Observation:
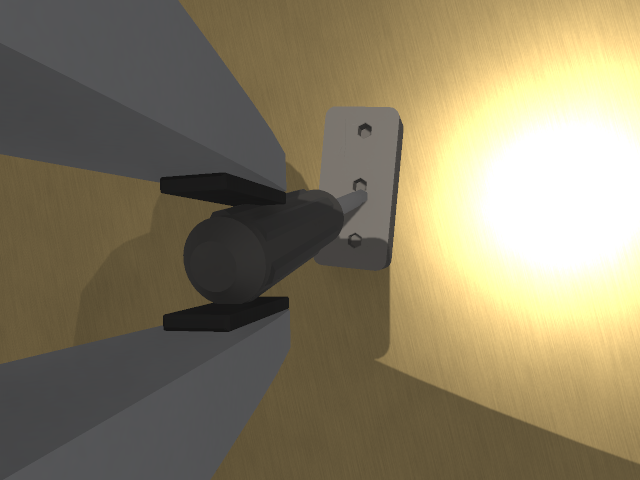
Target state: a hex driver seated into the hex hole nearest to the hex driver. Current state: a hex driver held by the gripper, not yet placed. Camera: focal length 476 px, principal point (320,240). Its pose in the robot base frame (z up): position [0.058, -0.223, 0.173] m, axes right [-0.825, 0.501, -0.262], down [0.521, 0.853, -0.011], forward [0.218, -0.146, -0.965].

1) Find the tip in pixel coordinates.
(361,196)

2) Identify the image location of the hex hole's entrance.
(359,185)

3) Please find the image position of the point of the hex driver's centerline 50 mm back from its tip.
(317,217)

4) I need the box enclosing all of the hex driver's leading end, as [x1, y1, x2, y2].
[355, 189, 367, 203]

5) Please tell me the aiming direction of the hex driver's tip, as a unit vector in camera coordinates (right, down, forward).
[0.29, -0.18, 0.94]

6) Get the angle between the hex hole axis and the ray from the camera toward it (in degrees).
13 degrees

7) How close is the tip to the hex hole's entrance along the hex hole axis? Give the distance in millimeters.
Hard to tell when looking along the axis: about 0 to 11 mm. A side view would settle it.

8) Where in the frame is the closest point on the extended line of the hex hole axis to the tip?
(359,185)

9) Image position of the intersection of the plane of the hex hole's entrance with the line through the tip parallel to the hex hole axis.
(361,196)

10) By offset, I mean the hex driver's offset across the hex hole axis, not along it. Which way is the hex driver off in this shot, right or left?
It's off to the right.

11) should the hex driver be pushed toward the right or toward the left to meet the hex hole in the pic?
toward the left

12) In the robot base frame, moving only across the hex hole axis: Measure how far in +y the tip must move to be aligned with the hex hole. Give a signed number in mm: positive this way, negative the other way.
-4

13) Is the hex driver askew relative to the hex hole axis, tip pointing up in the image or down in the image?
Up

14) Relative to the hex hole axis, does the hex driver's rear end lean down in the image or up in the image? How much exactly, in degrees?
Down, 11 degrees

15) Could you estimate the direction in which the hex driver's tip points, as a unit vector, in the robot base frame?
[-0.13, -0.15, -0.98]

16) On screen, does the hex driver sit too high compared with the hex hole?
No

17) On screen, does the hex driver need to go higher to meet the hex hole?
Yes

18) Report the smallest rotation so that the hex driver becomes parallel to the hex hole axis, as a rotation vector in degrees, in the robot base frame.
[9, -7, 0]

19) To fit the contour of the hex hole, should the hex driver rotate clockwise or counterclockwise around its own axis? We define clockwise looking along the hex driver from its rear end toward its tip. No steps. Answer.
Clockwise
